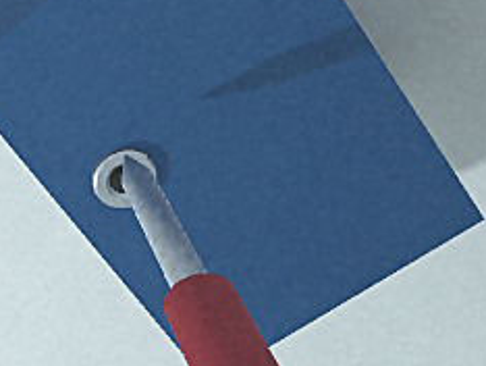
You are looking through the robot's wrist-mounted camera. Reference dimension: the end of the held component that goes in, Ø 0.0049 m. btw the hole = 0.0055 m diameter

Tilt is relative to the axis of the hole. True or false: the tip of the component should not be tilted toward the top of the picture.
True
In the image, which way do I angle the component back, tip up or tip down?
Tip down
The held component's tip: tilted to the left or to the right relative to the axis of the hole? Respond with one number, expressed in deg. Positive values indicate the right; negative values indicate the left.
0
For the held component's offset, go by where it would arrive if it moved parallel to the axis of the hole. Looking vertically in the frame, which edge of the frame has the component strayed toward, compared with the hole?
The top edge
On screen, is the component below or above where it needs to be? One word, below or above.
above
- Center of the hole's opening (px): x=126, y=181
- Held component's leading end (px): x=126, y=156
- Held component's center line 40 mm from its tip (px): x=204, y=311
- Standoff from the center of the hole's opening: 7.1 mm
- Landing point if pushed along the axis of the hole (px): x=115, y=139
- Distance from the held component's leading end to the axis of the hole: 8.1 mm
